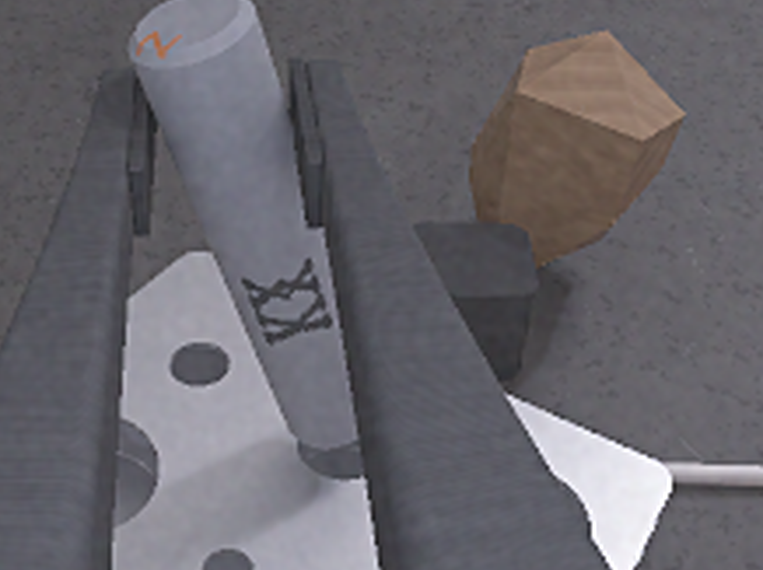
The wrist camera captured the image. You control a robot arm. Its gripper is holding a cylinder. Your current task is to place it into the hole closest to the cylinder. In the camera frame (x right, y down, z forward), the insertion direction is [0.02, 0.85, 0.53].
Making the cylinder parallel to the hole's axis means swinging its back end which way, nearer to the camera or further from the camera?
further

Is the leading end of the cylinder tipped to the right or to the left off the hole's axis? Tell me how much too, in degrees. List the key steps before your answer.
Leading end at (334, 413)
50 mm back along its center line: (277, 260)
If it were straight, that would be at (342, 245)
The difference has a component of 64.6 px to the left
At about 5.21 px/mm, that's 64.6 / 5.21 = 12.4 mm
Its back end leans asin(12.4 / 50) = 14° that way, so its leading end points to the right
Answer: 14° right

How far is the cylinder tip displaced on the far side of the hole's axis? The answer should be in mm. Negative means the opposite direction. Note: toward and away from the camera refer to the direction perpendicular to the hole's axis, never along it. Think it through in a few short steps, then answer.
Leading end at (334, 413), hole at (344, 442)
Gap along the axis ≈ 10.7 mm
Pushed straight in, it lands at (332, 443)
Its miss has a component of 1.1 px nearer to the camera
Scale that way ≈ 3.3 px/mm
Offset = 1.1 / 3.3 = 0.3 mm
Answer: -0.3

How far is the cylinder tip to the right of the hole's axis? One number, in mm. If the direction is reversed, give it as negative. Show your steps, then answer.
Leading end at (334, 413), hole at (344, 442)
Gap along the axis ≈ 10.7 mm
Pushed straight in, it lands at (332, 443)
Its miss has a component of 11.4 px to the left
Scale that way ≈ 4.32 px/mm
Offset = 11.4 / 4.32 = 2.6 mm
Answer: -2.6
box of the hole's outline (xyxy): [297, 407, 391, 480]
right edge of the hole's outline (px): (391, 444)
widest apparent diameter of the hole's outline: 94 px
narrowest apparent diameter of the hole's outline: 72 px
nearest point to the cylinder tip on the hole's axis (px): (346, 413)
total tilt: 15°
